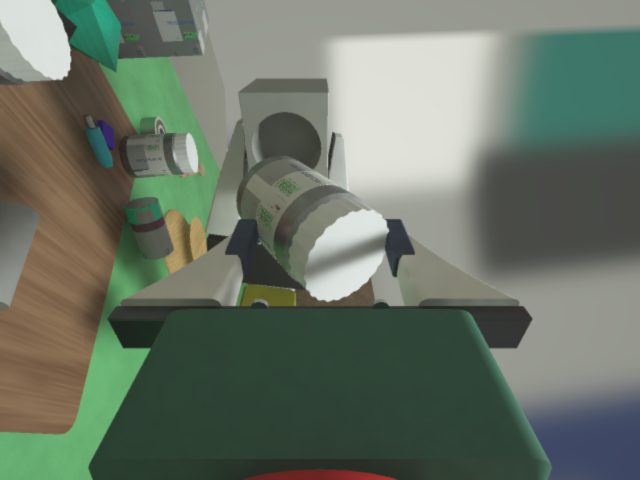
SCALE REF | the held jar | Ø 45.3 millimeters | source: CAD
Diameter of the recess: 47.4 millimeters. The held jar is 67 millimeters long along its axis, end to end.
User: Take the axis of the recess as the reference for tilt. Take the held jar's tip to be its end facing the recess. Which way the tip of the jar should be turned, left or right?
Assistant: It should be turned to the right.
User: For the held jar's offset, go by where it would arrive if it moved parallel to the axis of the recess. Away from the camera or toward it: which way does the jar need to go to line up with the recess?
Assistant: toward
